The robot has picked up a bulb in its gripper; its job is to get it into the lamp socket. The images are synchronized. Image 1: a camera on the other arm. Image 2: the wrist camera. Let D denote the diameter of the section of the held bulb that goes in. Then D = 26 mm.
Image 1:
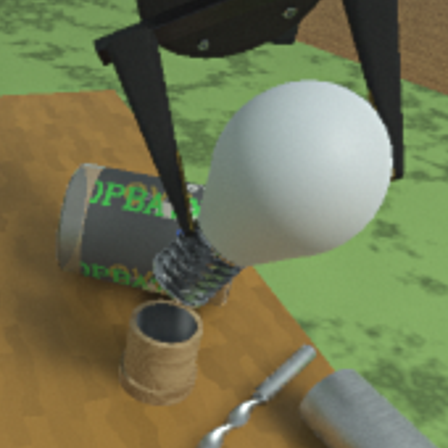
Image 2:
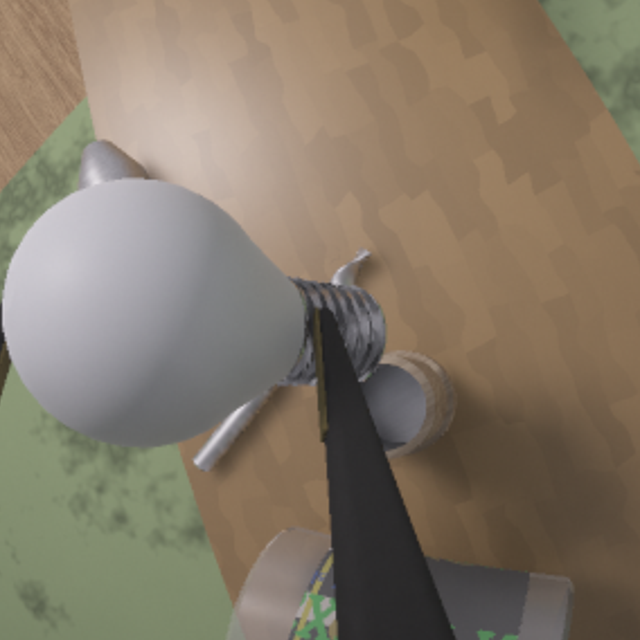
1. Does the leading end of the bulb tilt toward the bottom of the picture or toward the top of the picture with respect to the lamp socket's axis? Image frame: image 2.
down

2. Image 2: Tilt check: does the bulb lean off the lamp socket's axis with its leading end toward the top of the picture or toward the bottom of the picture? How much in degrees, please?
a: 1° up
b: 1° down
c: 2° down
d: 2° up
c

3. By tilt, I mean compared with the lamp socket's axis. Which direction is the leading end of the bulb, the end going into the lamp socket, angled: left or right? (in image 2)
right

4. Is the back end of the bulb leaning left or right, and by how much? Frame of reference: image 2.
Left, 31°

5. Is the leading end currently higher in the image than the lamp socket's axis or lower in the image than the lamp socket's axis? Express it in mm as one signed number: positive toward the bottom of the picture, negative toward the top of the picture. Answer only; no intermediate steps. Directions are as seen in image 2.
-19.9

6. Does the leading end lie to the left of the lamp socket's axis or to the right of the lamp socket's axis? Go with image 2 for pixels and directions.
right
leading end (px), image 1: (177, 282)
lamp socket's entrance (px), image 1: (166, 322)
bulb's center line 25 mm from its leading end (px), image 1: (223, 239)
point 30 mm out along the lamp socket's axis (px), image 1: (177, 267)
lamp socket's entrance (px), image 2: (381, 407)
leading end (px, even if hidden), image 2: (352, 336)
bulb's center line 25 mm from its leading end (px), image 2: (271, 329)
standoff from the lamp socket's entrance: 36.9 mm
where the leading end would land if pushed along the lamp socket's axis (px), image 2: (385, 342)
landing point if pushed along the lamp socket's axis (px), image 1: (163, 352)

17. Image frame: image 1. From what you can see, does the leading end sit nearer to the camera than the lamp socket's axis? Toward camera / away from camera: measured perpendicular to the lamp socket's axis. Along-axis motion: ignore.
yes

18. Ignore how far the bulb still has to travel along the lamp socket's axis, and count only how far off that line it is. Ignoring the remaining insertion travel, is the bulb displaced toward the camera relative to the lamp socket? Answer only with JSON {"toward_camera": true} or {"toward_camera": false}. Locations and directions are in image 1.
{"toward_camera": true}
